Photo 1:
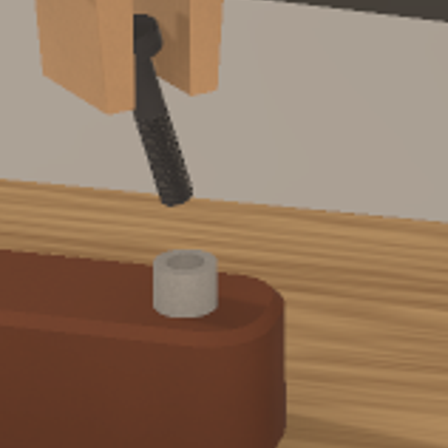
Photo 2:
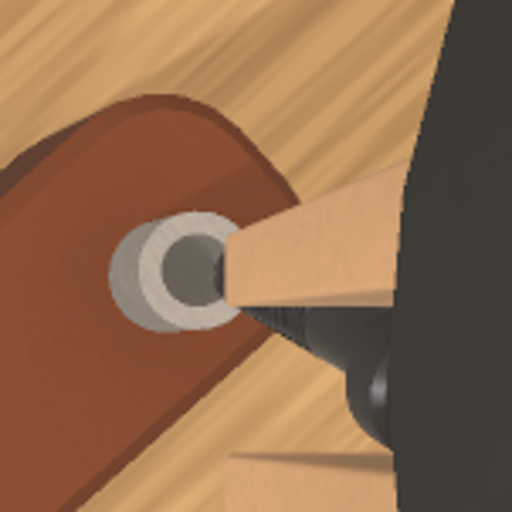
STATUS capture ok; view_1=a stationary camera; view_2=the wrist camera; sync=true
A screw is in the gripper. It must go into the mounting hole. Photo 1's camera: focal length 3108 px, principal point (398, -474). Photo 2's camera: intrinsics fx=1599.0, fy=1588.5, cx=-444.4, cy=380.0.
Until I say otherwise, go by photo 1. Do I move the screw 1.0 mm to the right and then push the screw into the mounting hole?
No. Swing the screw's back end 15° to the right and 9° further from the camera, pivoting on its leading end. Then make that move, and slide it straight in.
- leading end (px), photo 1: (177, 197)
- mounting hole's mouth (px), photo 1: (185, 261)
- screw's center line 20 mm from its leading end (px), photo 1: (140, 79)
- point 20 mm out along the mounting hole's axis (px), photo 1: (183, 130)
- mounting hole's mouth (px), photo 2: (198, 270)
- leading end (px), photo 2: (245, 272)
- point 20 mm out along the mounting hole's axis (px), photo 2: (320, 249)
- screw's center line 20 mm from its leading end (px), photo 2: (386, 349)
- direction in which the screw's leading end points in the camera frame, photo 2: [-0.01, -0.30, 0.95]
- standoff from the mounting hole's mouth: 9.9 mm
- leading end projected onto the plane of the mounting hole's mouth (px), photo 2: (191, 280)
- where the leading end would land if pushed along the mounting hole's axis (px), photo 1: (178, 261)
